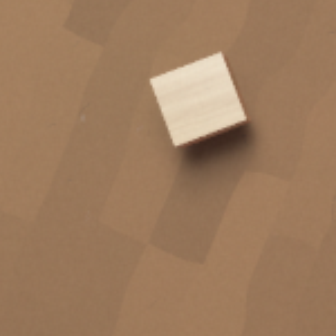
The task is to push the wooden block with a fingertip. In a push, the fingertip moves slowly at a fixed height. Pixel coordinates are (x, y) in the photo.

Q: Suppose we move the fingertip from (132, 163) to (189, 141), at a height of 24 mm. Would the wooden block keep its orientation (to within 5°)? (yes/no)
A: no
